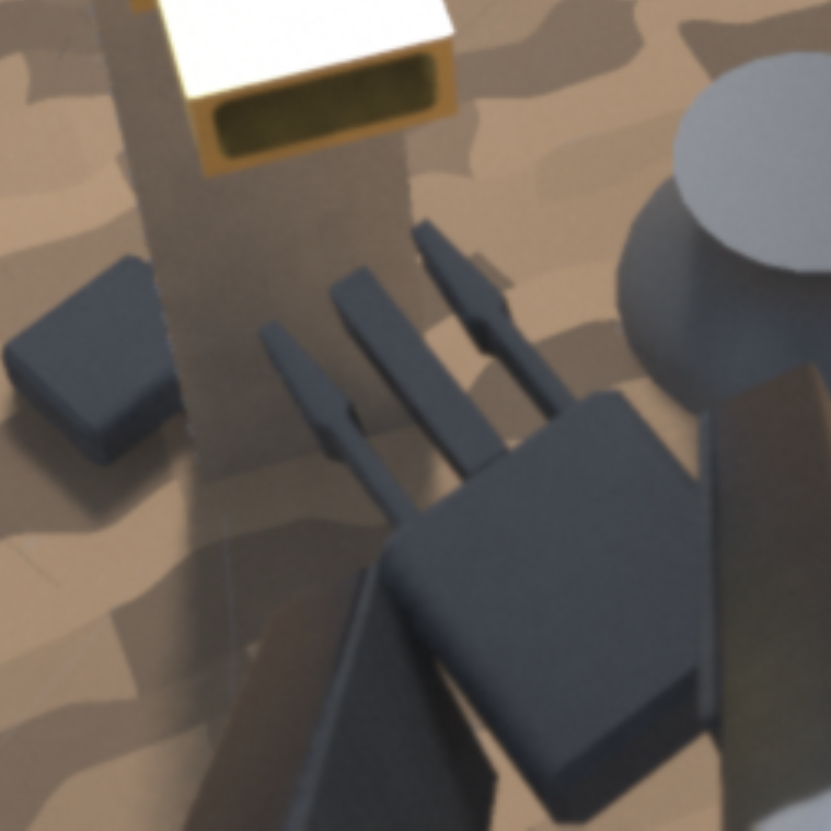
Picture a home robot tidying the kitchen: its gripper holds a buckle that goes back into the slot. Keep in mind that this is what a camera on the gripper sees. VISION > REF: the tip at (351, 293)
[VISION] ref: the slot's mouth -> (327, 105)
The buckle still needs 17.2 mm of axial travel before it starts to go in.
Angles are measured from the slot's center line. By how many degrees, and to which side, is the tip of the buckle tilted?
17° to the left
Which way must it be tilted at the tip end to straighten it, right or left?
right
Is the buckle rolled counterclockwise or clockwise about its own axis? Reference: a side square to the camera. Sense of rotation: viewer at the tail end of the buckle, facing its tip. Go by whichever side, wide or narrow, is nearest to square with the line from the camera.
clockwise
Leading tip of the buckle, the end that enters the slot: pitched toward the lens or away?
Toward the lens
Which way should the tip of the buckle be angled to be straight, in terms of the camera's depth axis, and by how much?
Away from the camera, 2°
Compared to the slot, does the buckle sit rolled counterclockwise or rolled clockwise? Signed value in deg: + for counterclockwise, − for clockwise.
9
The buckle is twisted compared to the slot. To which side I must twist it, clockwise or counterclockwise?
Clockwise
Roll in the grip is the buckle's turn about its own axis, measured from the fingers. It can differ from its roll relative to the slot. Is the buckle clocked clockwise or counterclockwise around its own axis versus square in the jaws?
clockwise
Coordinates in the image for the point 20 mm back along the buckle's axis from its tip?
(503, 489)
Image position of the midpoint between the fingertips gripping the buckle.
(597, 597)
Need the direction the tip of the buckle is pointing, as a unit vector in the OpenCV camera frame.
[-0.59, -0.60, 0.54]
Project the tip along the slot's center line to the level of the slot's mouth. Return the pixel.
(297, 120)
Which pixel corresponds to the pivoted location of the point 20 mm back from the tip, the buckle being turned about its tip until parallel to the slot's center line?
(424, 523)
